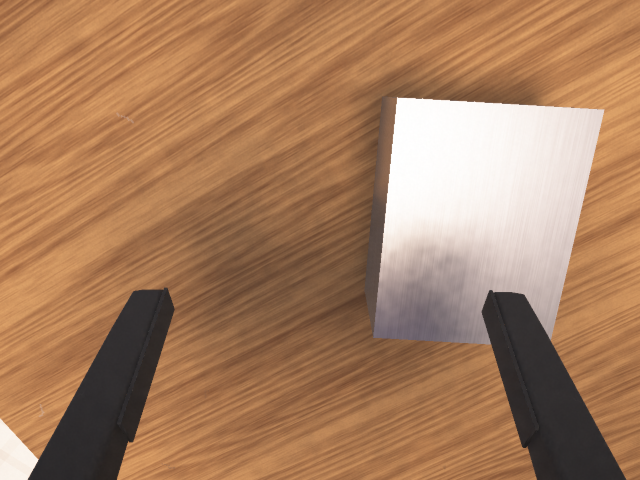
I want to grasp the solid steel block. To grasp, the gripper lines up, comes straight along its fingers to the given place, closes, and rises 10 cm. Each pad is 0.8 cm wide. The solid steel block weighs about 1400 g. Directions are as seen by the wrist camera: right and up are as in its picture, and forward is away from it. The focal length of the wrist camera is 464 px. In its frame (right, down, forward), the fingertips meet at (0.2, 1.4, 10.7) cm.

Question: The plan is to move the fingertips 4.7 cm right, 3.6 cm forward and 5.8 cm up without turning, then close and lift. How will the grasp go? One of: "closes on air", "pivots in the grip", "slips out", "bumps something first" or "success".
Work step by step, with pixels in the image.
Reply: Open fingertips: (360, 94) and (597, 94)
Their height above the table: 2.7 cm
Way in: clear.
The fingers overlap it by 1.5 cm from their tips.
Width at the pads: 5.8 cm
Once gripped, the pads press on it head-on.
Weight: about 1400 g
Center of mass: (461, 216)
That's more twist than the pads can resist.
Answer: pivots in the grip

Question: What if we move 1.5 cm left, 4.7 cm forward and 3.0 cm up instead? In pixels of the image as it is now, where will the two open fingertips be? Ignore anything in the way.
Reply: (169, 191) and (387, 192)

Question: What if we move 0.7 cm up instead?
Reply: (171, 269) and (484, 271)

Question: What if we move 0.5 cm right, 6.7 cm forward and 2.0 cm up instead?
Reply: (242, 223) and (434, 224)

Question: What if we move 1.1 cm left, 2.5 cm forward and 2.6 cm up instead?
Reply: (162, 194) and (415, 195)

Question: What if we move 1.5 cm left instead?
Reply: (105, 298) and (417, 300)

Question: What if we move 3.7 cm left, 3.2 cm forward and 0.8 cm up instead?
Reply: (81, 256) and (321, 258)

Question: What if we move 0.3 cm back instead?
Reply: (167, 299) and (489, 302)

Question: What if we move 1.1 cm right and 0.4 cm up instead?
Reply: (218, 282) and (532, 284)
